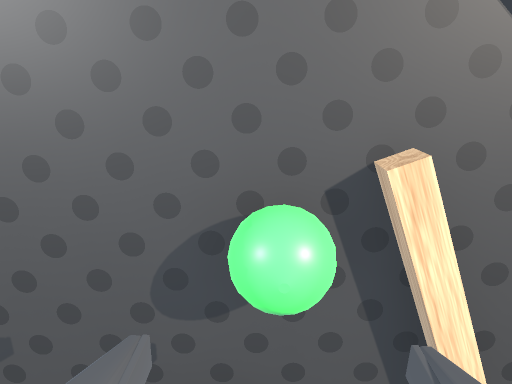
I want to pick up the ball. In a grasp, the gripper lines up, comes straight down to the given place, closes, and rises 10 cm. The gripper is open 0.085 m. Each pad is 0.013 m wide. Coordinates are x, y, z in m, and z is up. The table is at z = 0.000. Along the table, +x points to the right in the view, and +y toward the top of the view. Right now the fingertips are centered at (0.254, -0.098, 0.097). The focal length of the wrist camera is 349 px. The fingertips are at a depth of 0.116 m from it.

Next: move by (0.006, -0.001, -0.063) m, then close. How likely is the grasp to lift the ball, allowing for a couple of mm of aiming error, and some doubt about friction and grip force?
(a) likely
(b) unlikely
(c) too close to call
a
